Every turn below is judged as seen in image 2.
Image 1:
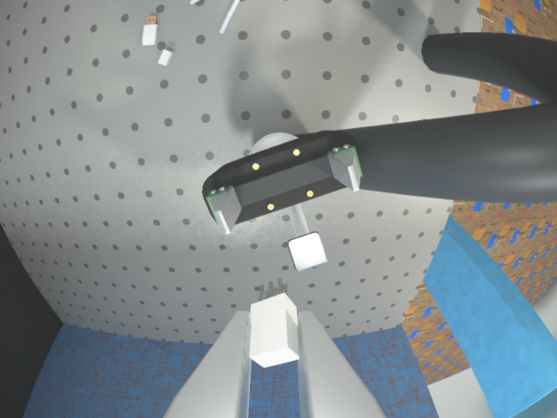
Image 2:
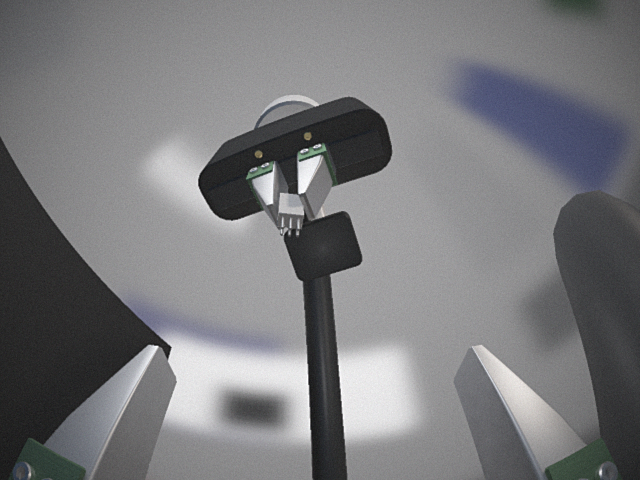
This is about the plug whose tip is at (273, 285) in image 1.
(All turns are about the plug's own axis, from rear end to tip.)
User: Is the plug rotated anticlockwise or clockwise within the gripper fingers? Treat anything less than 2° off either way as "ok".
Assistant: clockwise
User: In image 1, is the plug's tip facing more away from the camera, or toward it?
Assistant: away
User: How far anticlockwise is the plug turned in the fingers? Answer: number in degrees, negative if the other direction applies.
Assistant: -29
